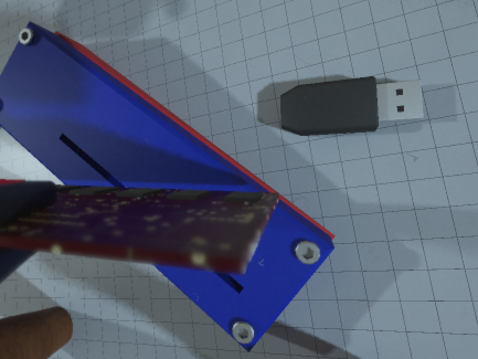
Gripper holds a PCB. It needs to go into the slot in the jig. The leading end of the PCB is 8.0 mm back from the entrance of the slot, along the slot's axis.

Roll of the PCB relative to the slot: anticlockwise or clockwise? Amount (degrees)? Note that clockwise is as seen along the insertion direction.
36° anticlockwise
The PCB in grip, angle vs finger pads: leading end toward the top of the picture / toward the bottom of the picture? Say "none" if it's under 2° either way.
none
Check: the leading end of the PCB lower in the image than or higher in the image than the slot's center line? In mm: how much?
4.9 mm higher
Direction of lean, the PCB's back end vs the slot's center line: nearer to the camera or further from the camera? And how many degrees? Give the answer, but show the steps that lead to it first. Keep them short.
If it were straight, the PCB would be seen about 27° from end-on
It's seen about 27° from end-on
Its back end leans 27 - 27 = 0°
Final answer: 0°
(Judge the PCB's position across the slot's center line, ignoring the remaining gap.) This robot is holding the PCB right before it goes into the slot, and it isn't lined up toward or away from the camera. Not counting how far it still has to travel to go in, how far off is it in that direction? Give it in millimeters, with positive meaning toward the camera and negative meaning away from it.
+6.0 mm
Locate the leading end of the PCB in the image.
[143, 190]
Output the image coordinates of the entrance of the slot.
[142, 205]
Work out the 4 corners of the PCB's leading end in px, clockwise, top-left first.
[42, 183], [272, 192], [272, 198], [42, 188]
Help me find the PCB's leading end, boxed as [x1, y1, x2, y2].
[42, 183, 272, 198]
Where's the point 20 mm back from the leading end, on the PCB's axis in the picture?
[110, 197]
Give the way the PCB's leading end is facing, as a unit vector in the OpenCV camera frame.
[0.31, 0.02, 0.95]
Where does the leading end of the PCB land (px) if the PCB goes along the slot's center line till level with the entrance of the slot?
[153, 188]
